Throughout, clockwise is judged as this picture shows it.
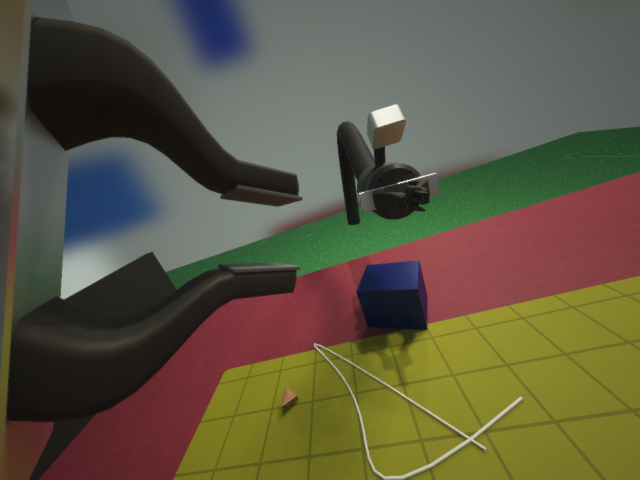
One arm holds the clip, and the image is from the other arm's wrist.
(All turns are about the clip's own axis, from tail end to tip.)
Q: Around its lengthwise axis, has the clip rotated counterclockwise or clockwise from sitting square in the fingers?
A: Clockwise
